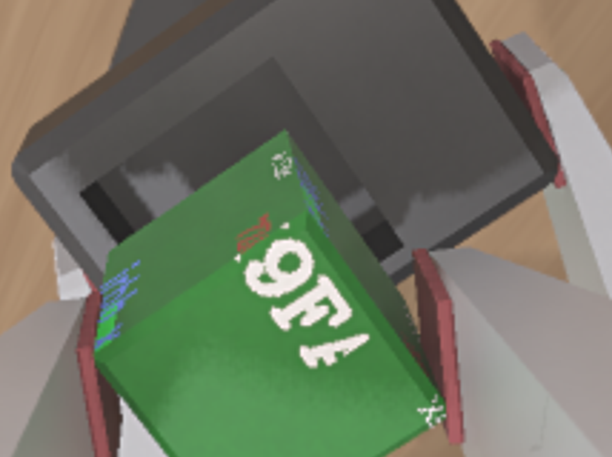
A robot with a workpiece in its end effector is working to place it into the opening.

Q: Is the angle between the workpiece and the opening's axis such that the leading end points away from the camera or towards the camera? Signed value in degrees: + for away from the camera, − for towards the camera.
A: 0
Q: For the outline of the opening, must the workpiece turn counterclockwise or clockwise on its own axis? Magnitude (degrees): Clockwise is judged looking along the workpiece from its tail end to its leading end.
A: 0°
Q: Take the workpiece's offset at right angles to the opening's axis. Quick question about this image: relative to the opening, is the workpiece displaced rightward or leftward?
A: It's displaced rightward.
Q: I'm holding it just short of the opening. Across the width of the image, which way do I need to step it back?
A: To the left.
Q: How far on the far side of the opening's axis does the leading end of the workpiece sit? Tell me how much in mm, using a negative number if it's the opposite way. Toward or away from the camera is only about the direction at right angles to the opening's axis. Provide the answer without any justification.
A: 2.0
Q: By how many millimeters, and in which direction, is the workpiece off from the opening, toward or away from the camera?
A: 2.0 mm away from the camera
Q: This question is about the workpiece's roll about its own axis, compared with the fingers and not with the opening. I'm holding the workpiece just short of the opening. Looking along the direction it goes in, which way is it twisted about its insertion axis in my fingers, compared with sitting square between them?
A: Counterclockwise
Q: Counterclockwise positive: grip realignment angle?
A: -28°
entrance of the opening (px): (242, 219)
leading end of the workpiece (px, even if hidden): (257, 272)
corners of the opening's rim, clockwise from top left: (78, 193), (273, 56), (405, 246), (214, 372)
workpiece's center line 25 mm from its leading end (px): (270, 367)
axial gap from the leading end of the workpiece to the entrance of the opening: 11.7 mm
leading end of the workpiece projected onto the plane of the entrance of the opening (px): (252, 238)
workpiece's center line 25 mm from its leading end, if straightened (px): (269, 367)
